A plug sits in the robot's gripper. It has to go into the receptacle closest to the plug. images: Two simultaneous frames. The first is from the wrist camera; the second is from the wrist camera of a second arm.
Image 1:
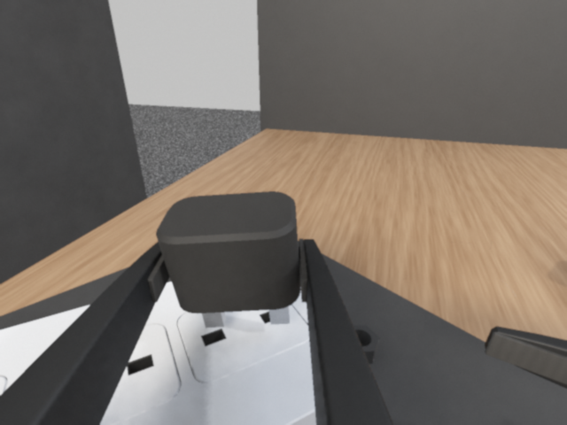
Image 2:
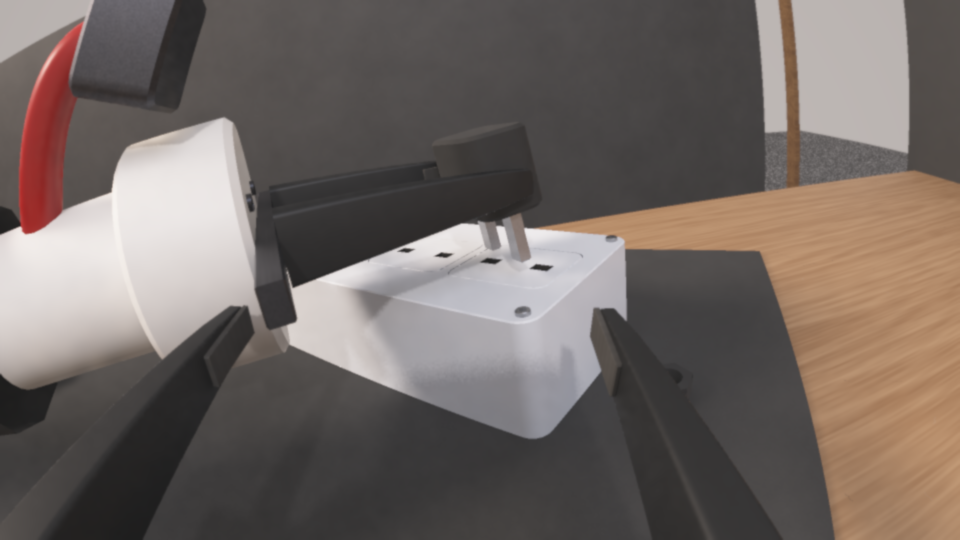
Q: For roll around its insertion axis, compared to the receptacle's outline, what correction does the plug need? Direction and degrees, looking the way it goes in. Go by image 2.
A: Counterclockwise 28°
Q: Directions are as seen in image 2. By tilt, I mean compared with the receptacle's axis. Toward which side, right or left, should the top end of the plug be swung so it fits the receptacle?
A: right
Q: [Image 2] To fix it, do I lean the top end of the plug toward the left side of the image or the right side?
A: Right side
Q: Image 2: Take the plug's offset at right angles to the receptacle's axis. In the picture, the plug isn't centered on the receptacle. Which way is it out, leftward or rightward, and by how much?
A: Leftward, 2 mm
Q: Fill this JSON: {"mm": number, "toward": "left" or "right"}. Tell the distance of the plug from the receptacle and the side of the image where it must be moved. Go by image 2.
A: {"mm": 2, "toward": "right"}
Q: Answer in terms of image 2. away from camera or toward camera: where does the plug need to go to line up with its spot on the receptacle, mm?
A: away from camera, 4 mm
